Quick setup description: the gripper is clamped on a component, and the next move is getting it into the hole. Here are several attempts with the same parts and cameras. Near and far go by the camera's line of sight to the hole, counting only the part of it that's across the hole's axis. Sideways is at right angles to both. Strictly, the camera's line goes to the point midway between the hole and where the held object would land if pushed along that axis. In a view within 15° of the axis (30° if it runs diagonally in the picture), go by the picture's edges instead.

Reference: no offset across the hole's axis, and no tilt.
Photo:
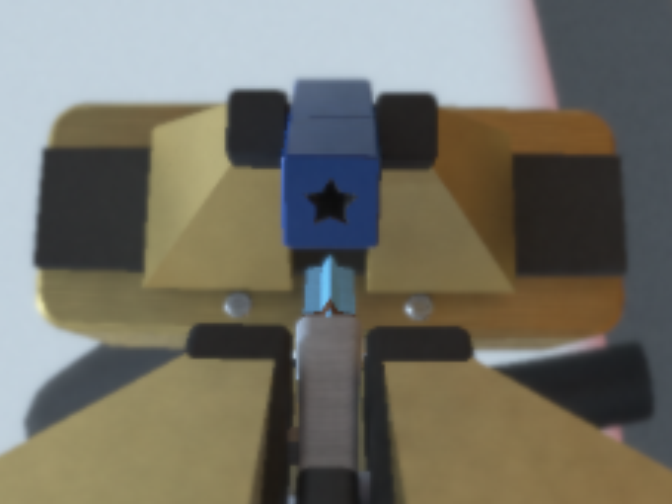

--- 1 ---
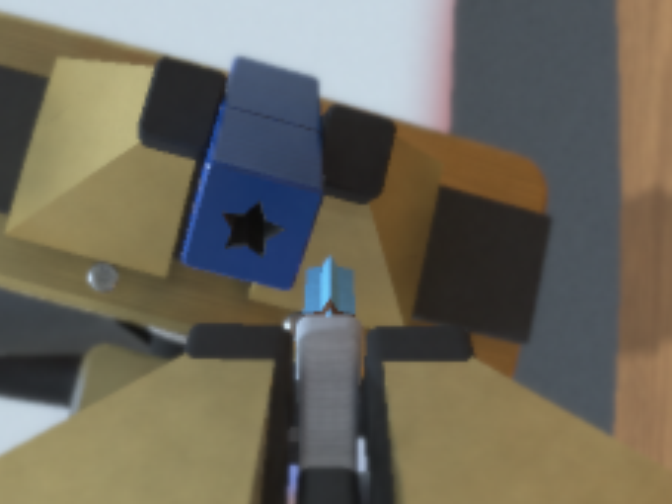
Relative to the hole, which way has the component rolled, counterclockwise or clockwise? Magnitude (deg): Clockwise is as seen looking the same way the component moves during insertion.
16.6 deg counterclockwise
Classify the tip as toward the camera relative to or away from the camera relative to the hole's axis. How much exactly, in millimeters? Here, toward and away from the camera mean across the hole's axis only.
4.6 mm away
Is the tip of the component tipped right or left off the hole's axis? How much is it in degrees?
1.9 deg right
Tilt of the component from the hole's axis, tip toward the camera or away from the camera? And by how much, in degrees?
3.3 deg away

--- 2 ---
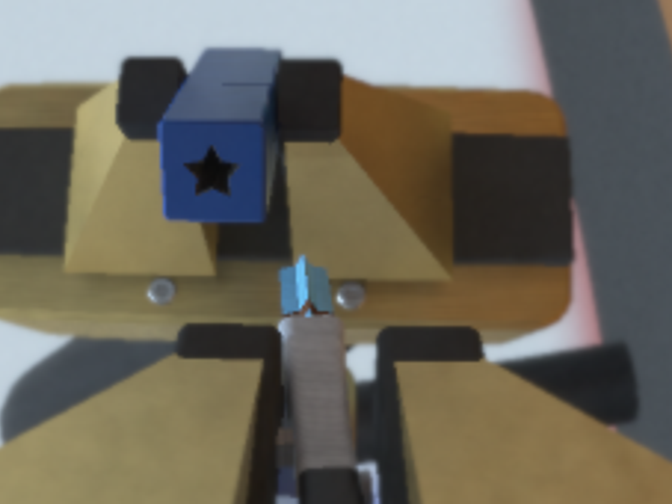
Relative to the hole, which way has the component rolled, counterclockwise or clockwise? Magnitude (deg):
0.3 deg counterclockwise
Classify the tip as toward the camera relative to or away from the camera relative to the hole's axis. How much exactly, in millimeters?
3.9 mm away
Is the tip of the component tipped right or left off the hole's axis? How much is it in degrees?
4.8 deg left

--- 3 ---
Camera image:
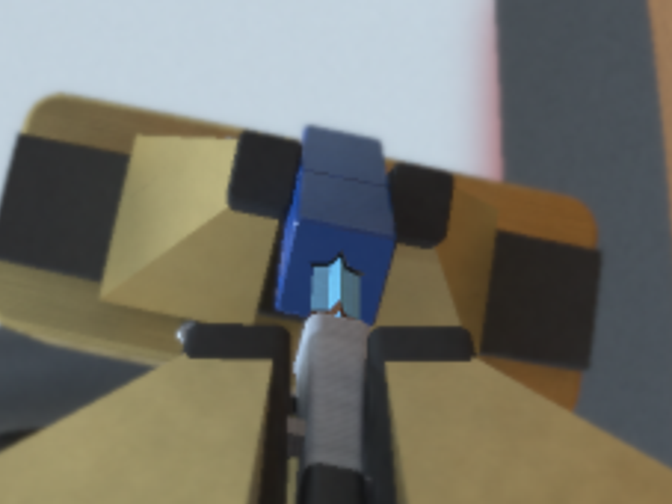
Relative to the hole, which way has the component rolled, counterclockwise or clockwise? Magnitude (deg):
1.5 deg clockwise
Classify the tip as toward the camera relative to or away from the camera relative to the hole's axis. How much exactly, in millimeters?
4.7 mm toward
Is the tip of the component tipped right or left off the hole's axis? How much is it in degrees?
0.8 deg right
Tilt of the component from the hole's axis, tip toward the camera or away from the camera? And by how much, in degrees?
0.1 deg away

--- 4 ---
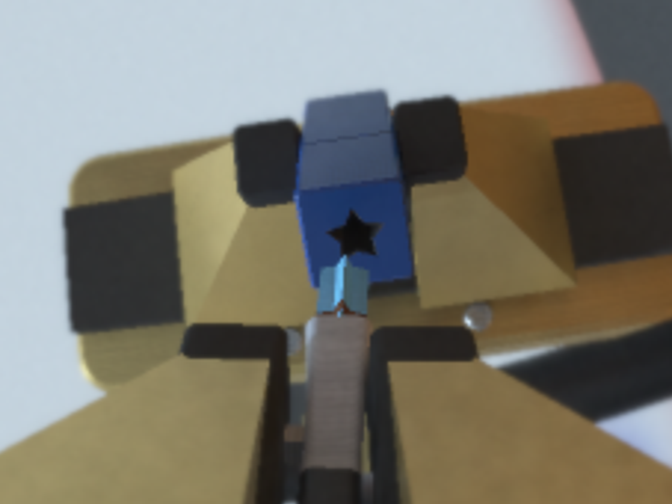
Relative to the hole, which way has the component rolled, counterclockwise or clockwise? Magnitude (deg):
9.5 deg clockwise
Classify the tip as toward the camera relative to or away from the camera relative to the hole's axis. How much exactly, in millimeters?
0.5 mm away
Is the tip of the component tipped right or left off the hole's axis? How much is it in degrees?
2.2 deg right
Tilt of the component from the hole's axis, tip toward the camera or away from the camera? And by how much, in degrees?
0.1 deg toward

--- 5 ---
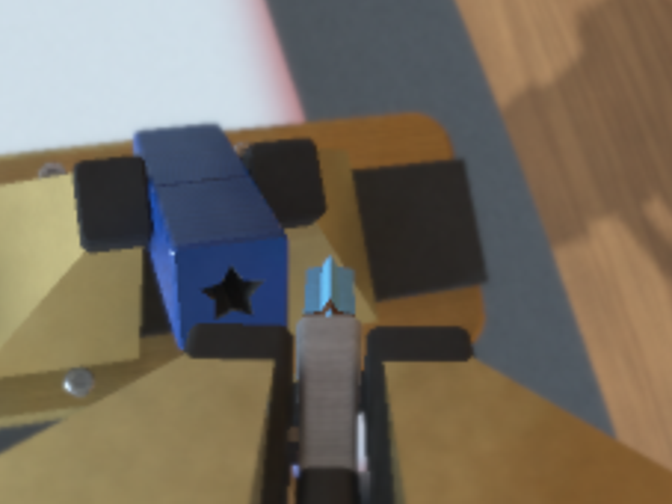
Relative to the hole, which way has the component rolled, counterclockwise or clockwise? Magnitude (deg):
0.0 deg
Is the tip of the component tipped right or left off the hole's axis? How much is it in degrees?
16.1 deg right
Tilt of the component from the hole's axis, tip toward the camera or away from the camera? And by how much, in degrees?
8.8 deg away

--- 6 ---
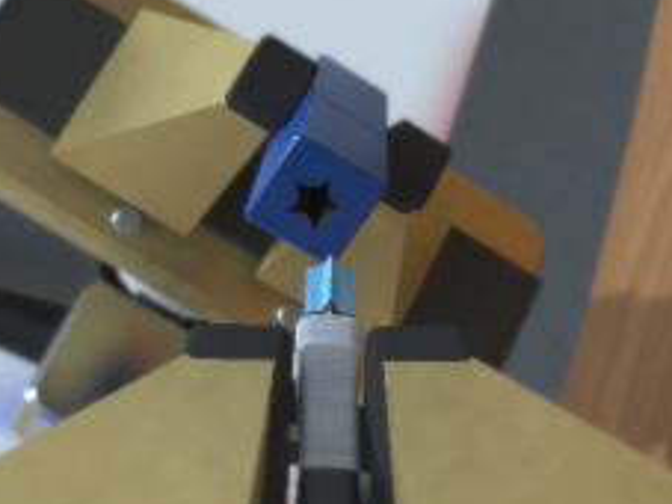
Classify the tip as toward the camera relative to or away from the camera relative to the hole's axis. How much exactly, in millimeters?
2.8 mm away
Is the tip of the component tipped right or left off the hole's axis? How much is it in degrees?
3.0 deg left
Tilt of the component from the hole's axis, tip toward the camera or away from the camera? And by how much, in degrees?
1.4 deg away
